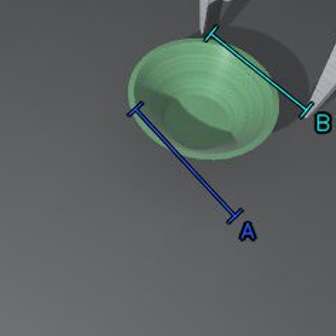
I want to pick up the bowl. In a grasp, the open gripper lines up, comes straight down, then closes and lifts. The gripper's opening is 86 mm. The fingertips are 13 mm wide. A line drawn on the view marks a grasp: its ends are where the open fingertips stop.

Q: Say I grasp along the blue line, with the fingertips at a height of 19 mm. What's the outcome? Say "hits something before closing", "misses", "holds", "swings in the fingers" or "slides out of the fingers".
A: hits something before closing
